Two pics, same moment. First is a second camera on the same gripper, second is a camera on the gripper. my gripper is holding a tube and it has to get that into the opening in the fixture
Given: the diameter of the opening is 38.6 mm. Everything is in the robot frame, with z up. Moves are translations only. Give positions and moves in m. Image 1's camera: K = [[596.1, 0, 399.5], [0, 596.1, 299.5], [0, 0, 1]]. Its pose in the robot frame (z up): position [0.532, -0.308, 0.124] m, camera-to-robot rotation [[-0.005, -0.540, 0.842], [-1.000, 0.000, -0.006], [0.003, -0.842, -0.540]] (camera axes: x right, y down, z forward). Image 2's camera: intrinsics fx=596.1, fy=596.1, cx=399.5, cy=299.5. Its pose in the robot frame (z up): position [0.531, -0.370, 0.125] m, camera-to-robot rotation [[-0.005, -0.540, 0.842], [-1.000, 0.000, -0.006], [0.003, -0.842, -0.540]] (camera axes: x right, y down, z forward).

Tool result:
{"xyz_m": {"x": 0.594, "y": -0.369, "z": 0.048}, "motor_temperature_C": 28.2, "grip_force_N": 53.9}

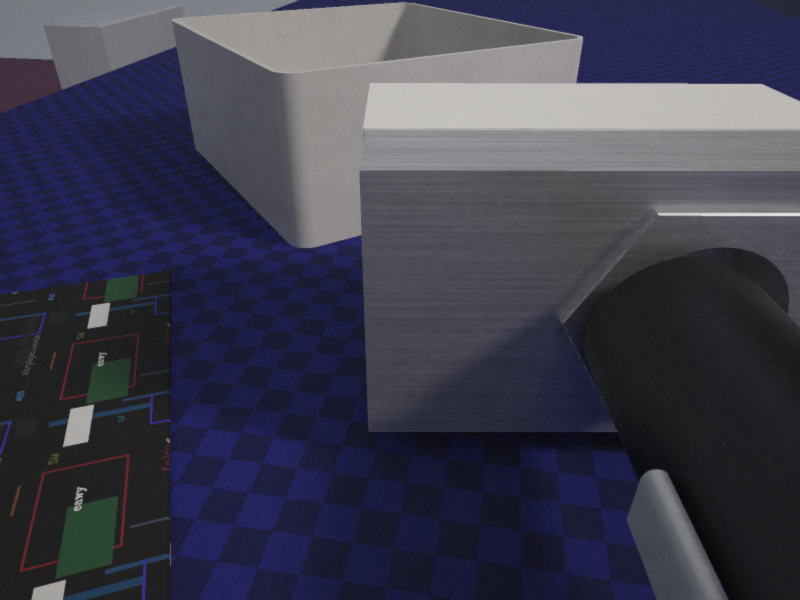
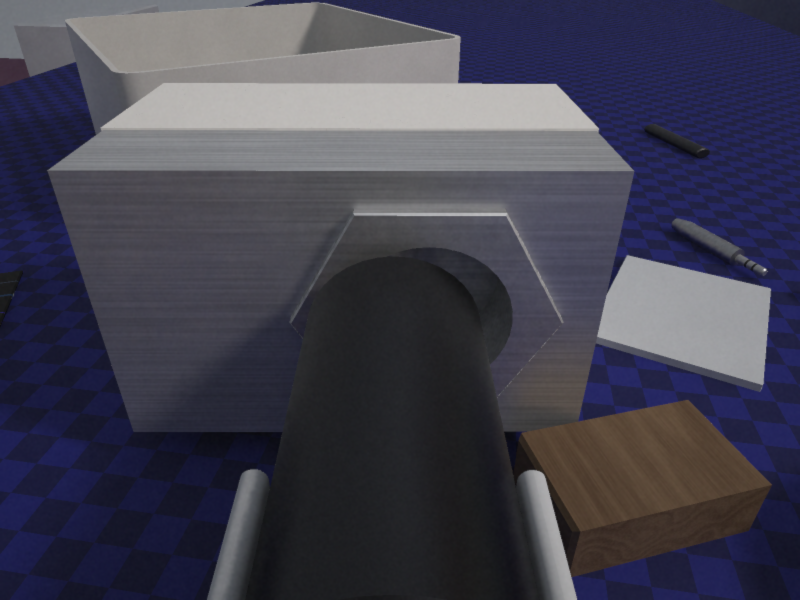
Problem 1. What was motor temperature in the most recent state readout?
28.2 C

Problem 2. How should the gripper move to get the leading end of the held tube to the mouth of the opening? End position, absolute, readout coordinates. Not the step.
{"x": 0.598, "y": -0.376, "z": 0.048}

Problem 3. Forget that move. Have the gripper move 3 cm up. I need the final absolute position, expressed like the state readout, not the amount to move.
{"x": 0.594, "y": -0.369, "z": 0.078}
